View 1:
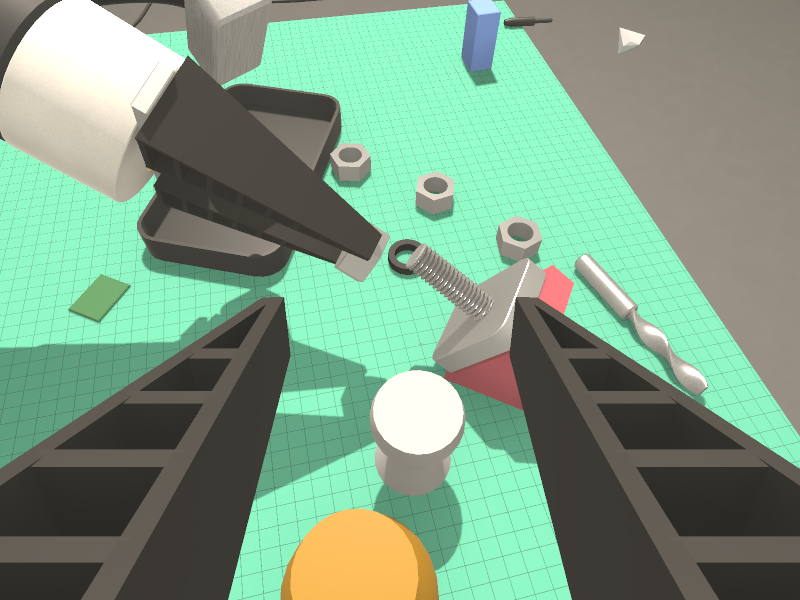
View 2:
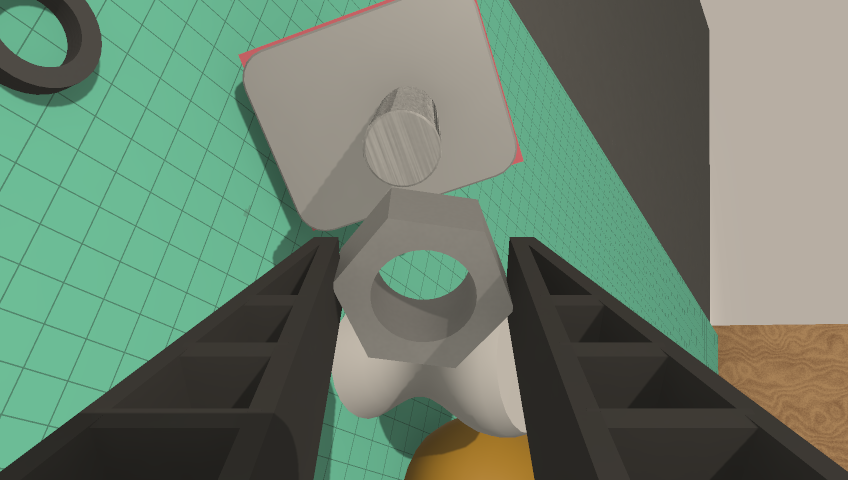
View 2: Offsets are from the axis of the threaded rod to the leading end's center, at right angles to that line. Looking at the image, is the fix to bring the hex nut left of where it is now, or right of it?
The fix is to bring it left.

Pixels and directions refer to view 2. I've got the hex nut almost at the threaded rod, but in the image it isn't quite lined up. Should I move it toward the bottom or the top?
top

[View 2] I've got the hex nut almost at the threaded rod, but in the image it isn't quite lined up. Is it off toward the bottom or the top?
bottom

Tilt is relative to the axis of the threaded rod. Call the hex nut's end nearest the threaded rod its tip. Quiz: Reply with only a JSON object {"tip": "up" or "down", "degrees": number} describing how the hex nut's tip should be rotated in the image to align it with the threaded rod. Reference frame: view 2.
{"tip": "down", "degrees": 6}
